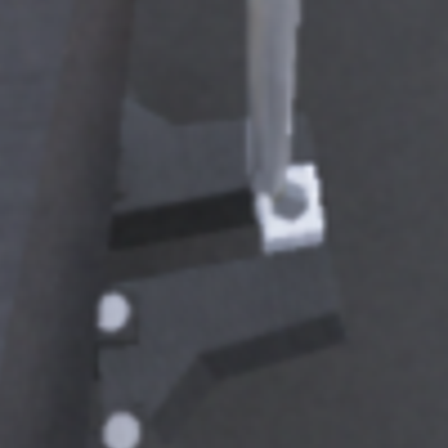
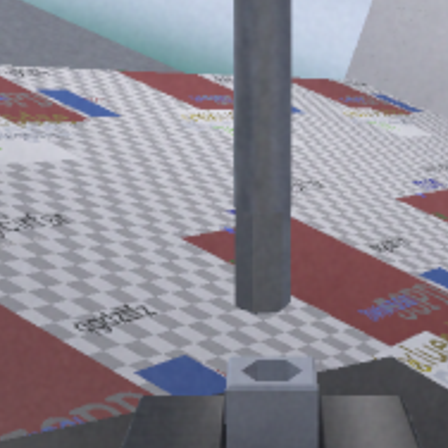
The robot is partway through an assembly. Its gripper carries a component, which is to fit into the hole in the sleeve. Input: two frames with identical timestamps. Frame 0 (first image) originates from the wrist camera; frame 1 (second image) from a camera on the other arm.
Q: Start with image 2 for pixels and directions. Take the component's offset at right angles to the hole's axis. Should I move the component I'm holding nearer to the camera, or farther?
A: I should move it farther.

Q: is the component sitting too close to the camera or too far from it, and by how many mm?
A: too close to the camera, 3 mm

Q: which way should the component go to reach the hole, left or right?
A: right

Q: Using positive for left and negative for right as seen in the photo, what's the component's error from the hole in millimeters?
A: +1 mm
